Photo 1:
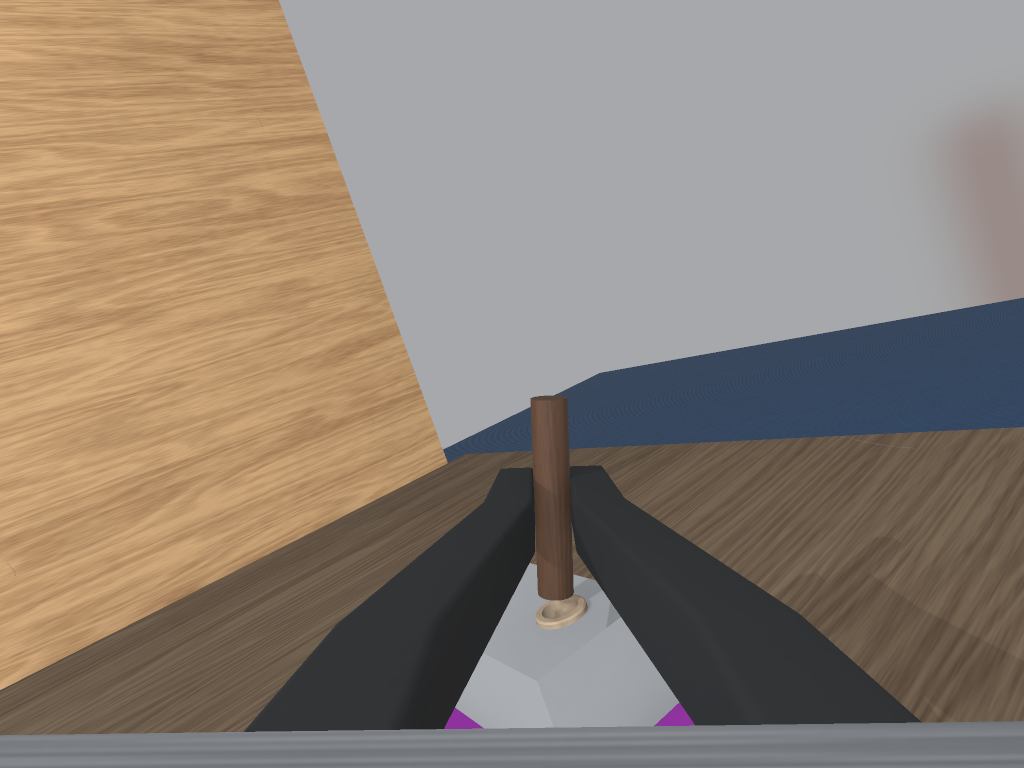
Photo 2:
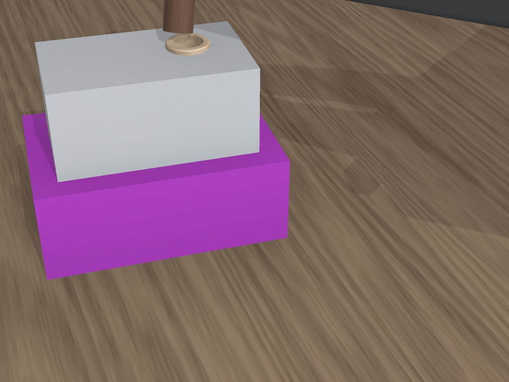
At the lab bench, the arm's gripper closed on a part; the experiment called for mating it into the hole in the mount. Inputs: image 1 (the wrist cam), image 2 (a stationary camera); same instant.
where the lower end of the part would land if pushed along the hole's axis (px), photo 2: (178, 39)
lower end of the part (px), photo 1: (555, 592)
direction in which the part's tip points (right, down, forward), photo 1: [0.04, 0.99, 0.11]

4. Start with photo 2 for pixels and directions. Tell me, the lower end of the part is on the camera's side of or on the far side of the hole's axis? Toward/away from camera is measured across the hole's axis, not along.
far side

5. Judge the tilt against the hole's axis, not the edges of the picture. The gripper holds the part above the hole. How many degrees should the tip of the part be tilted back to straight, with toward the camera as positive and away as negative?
-15°

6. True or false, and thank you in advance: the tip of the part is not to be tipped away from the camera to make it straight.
False
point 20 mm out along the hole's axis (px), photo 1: (533, 532)
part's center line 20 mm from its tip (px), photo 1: (553, 514)
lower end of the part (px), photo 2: (177, 31)

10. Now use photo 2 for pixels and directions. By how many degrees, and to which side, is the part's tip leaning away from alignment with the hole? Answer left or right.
6 degrees, left

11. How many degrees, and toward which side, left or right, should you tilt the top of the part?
6 degrees, left
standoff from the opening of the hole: 3 mm
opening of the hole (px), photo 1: (559, 608)
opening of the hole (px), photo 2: (187, 41)
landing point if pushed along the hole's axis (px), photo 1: (559, 602)

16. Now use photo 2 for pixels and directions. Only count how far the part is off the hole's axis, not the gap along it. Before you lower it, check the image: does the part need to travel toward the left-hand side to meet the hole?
No

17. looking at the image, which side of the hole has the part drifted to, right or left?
left
